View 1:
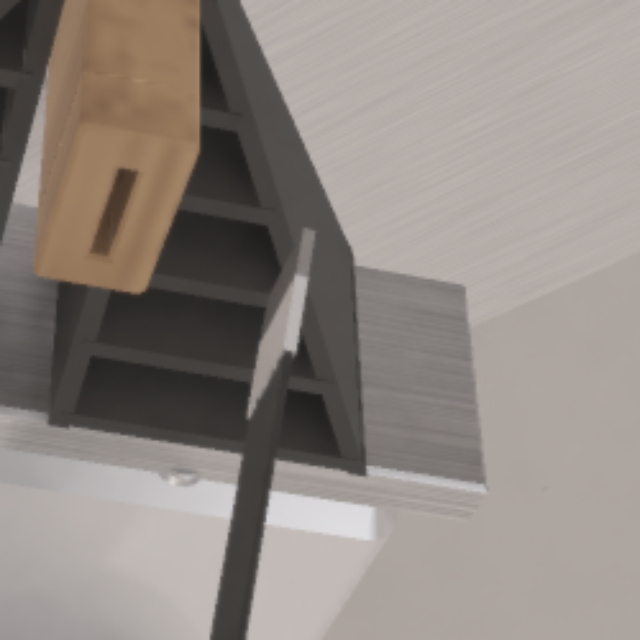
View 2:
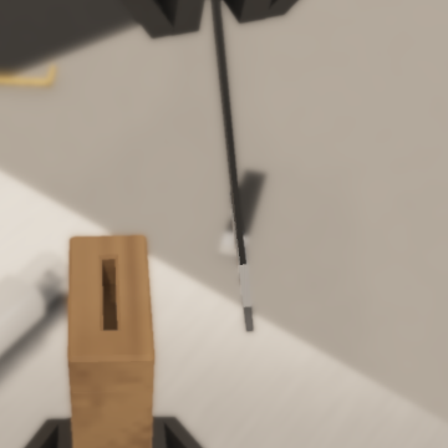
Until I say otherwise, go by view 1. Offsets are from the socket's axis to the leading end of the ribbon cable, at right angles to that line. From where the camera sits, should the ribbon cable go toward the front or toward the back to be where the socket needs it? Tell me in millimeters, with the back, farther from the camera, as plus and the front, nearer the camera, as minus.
-4.4 mm
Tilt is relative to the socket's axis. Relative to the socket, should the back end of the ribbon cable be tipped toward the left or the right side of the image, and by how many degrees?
Toward the right side, 9 degrees
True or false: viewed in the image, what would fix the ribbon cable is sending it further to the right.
False
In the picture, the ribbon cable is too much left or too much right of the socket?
Too much right
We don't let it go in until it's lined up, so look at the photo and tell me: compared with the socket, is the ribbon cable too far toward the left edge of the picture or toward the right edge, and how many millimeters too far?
Toward the right edge, 11.6 mm
